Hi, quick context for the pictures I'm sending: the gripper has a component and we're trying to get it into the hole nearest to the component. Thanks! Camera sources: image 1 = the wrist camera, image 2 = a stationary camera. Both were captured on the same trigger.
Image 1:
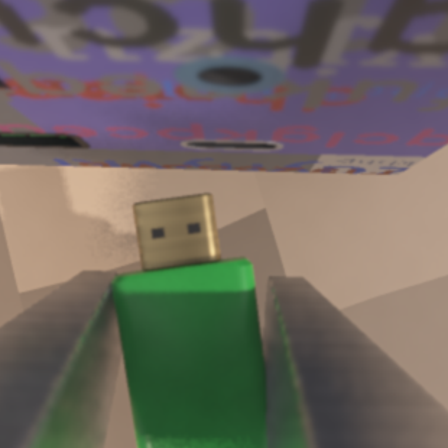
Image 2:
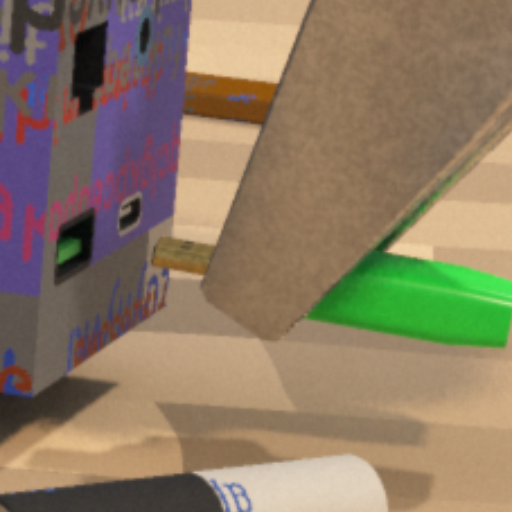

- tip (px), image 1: (172, 198)
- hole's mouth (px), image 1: (231, 145)
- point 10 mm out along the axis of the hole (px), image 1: (228, 248)
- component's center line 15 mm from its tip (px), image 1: (192, 341)
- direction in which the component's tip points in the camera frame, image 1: [-0.13, -0.98, -0.13]
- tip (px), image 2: (155, 250)
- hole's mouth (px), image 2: (129, 213)
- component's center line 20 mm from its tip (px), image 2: (335, 283)
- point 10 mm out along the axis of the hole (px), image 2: (216, 224)
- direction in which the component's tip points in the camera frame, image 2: [-0.96, -0.18, 0.23]
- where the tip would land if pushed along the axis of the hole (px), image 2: (113, 245)
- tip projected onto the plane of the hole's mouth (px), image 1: (173, 149)

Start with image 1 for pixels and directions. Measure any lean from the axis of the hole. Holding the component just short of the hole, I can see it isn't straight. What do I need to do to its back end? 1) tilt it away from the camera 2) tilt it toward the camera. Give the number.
2

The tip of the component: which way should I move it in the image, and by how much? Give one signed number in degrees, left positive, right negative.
-10°

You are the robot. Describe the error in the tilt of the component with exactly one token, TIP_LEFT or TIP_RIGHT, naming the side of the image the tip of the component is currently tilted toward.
TIP_LEFT

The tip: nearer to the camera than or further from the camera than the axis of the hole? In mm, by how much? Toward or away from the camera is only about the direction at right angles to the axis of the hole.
3 mm further

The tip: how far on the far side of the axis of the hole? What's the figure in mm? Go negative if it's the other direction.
+3
